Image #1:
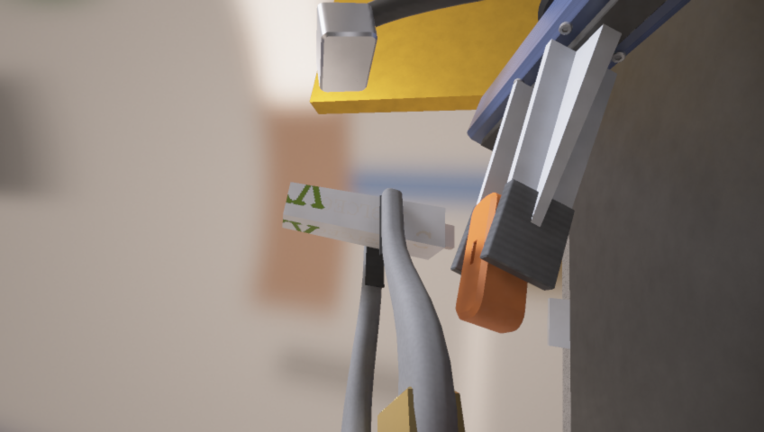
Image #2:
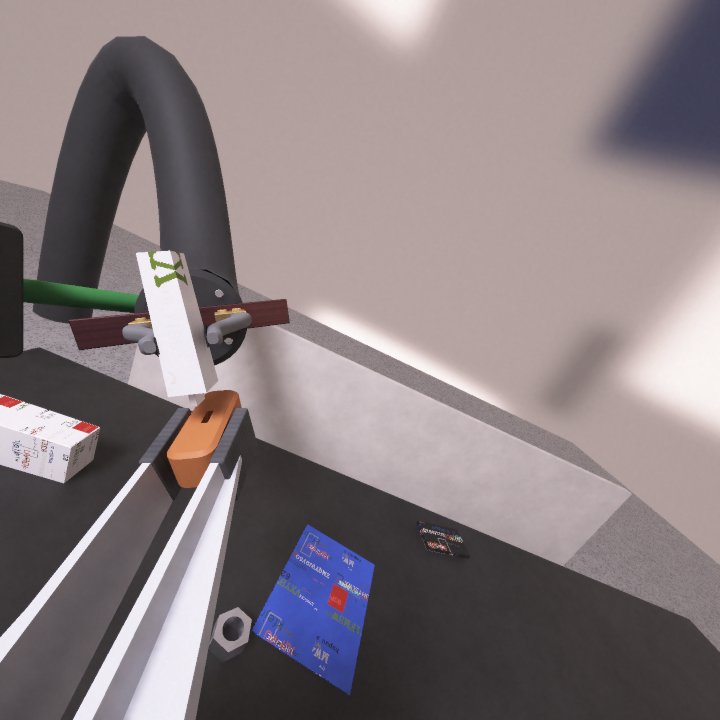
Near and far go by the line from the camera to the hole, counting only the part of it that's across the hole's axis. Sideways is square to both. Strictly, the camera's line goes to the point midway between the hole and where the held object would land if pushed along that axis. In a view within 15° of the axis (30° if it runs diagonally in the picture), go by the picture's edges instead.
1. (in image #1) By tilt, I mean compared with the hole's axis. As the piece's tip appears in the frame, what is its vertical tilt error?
Tip tilted up

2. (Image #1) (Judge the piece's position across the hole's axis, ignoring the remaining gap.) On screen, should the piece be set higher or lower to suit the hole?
lower

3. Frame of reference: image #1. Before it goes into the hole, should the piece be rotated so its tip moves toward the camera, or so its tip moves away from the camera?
It should be rotated so its tip moves toward the camera.

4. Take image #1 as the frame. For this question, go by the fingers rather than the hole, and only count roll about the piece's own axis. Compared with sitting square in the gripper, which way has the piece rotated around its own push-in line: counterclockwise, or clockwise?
It has rotated clockwise, by 18 degrees.

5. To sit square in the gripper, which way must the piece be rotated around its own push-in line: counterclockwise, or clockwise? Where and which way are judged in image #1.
It must be rotated counterclockwise, by 18 degrees.
